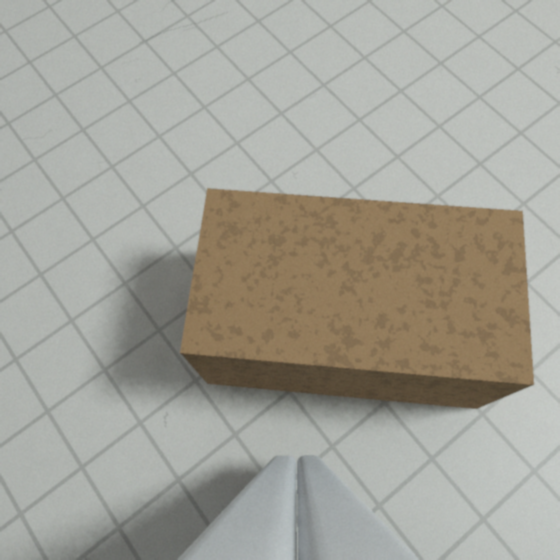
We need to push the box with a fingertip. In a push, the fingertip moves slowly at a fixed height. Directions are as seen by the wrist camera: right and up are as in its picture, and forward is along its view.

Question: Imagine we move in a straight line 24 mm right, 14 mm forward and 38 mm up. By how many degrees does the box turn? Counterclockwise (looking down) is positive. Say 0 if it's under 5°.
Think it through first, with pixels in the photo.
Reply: The push goes from (296, 473) to (395, 295).
In the photo, it goes mostly up.
The center of mass is at (350, 305). Projected to the push's height, it's at (349, 309).
The push's line passes right of the center of mass.
Pushing up, right of the center of mass, turns it counterclockwise.
Answer: 23

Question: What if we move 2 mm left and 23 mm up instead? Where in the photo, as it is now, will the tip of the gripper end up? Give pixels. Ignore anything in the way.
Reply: (287, 367)

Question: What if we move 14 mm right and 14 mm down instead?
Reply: (363, 535)

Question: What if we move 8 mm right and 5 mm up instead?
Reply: (331, 450)
